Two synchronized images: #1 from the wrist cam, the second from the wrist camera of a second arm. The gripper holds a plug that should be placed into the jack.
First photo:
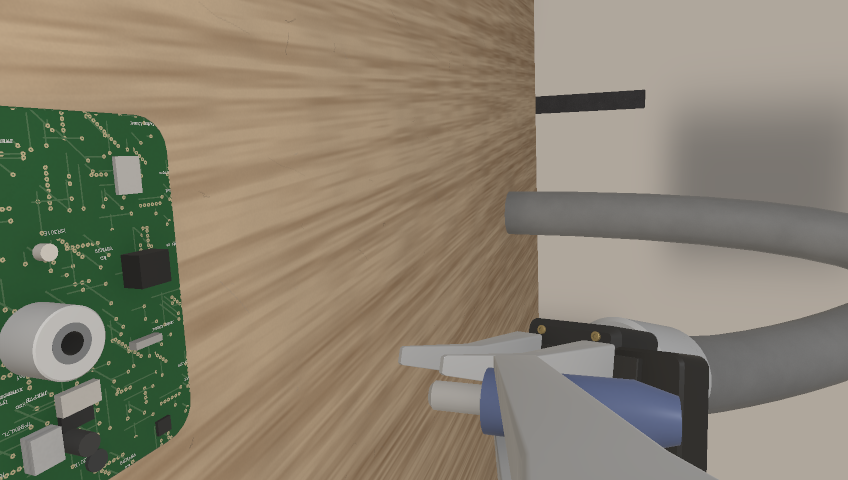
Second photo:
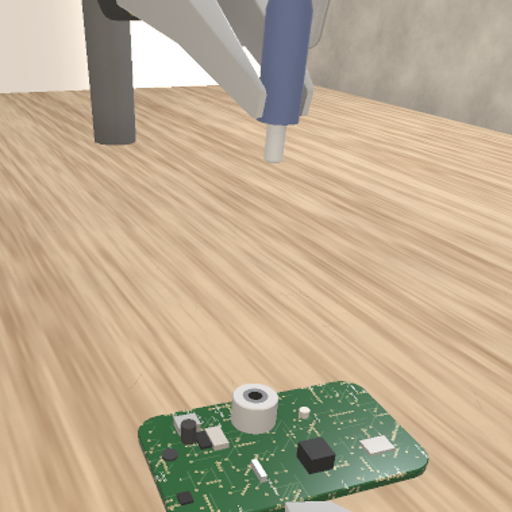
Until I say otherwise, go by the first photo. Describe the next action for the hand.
Move the plug 0.8 mm up in the image and 7.4 mm closer to the camera. Then guide it straight in.
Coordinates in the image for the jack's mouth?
(72, 343)
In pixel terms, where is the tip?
(431, 394)
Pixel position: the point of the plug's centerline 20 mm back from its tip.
(535, 405)
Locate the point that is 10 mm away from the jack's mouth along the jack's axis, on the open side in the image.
(103, 347)
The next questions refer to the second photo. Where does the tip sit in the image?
(272, 161)
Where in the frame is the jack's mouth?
(255, 395)
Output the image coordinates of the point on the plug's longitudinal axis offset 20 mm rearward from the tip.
(281, 83)
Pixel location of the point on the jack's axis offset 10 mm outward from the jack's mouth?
(257, 374)
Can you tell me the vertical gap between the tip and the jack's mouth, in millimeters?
88.3
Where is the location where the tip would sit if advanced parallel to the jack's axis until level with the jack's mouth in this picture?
(252, 406)
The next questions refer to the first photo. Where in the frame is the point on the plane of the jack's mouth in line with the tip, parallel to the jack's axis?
(98, 350)
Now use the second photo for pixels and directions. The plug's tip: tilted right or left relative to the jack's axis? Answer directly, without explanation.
Left
